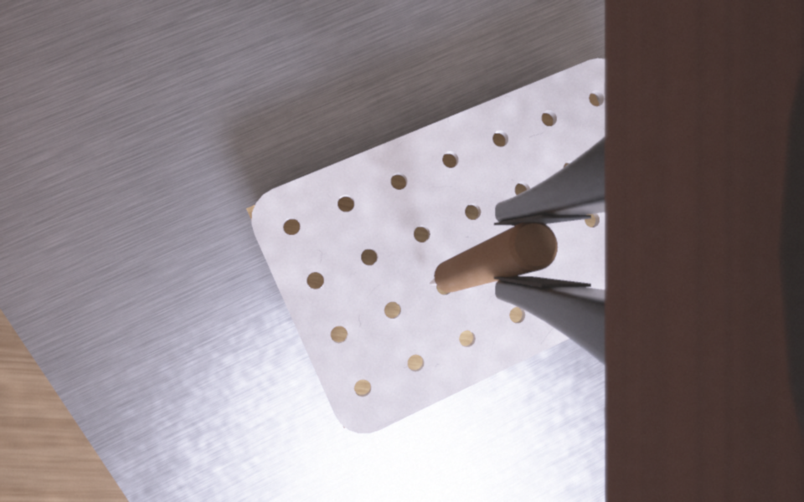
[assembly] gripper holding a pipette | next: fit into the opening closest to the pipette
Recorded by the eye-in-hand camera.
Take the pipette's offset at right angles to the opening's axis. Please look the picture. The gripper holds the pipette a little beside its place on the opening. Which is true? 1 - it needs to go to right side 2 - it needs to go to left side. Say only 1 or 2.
1
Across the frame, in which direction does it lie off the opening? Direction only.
left
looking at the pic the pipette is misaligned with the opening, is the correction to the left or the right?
to the right
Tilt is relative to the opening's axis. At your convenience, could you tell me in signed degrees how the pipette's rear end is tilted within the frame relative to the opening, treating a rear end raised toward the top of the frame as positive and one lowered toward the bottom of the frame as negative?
+6°
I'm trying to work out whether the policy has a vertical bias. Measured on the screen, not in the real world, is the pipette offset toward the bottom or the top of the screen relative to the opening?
Top
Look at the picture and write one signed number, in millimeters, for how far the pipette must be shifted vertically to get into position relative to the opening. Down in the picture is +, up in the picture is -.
+1.5 mm
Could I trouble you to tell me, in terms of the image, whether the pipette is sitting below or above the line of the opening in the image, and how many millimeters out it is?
Above, 1.5 mm
